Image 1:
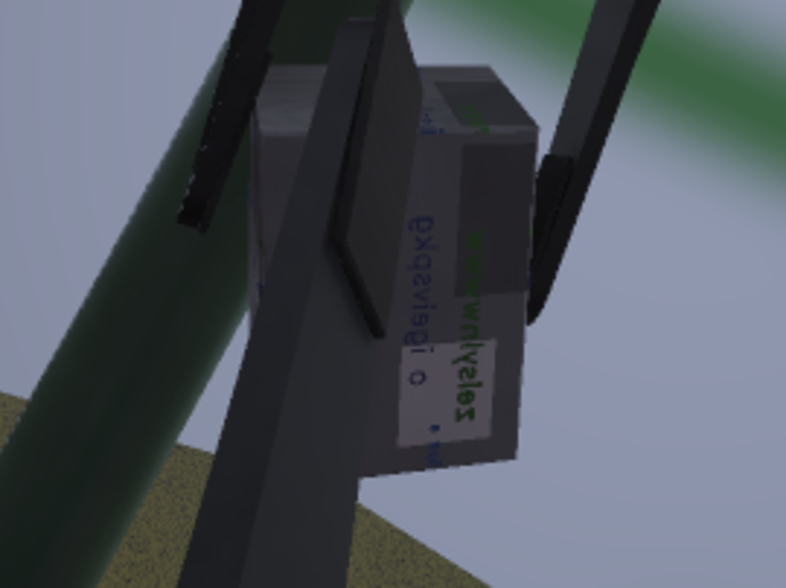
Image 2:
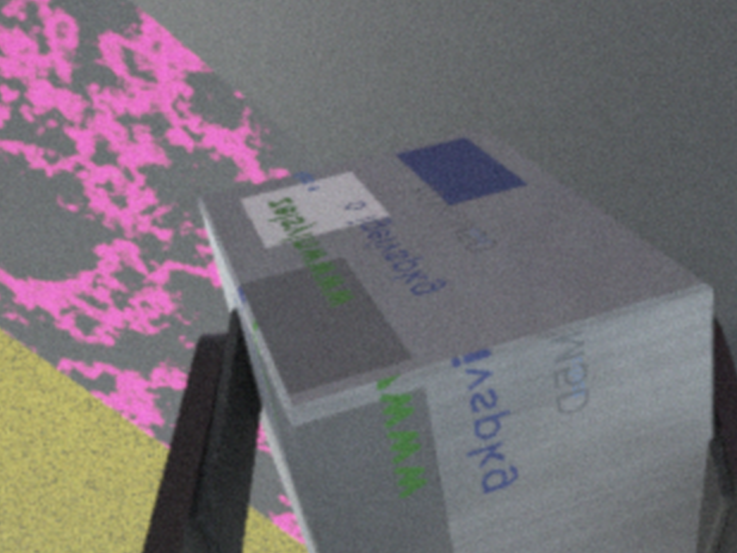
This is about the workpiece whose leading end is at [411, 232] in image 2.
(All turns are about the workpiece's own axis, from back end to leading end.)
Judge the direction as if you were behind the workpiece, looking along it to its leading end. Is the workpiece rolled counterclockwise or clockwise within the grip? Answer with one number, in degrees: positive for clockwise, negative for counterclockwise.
19
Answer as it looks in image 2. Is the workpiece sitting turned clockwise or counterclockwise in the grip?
Counterclockwise
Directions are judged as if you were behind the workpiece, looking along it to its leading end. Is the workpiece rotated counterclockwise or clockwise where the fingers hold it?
Clockwise
